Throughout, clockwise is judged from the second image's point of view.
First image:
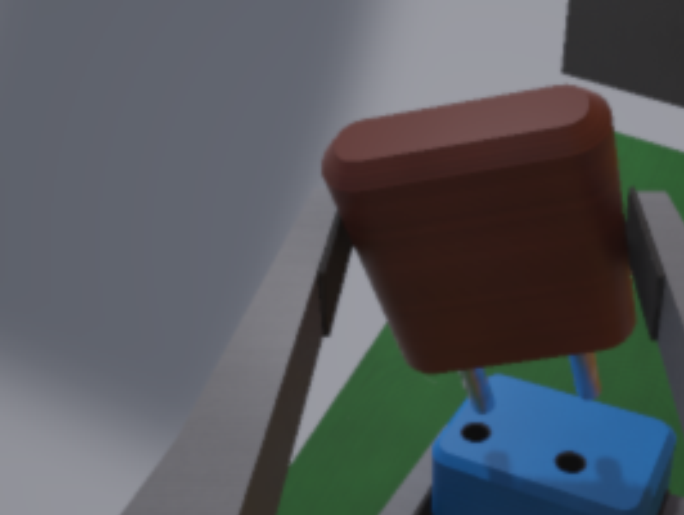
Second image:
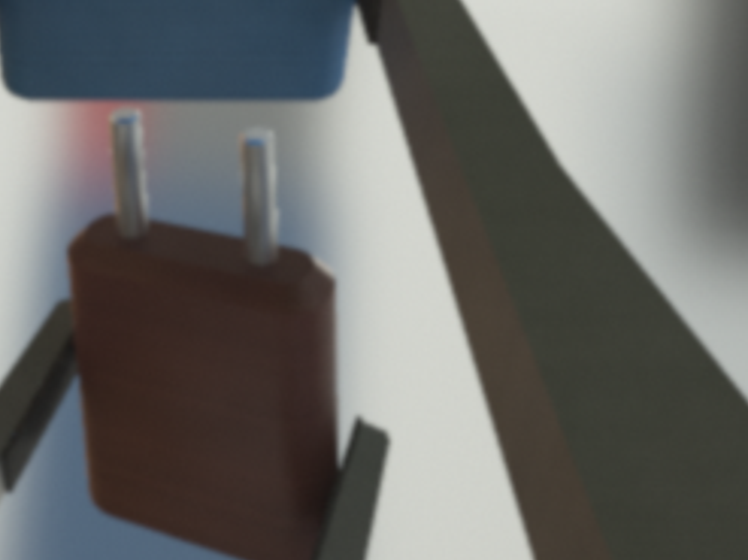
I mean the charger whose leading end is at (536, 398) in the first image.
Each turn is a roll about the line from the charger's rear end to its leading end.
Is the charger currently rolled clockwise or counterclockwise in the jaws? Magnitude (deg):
1.9 degrees clockwise
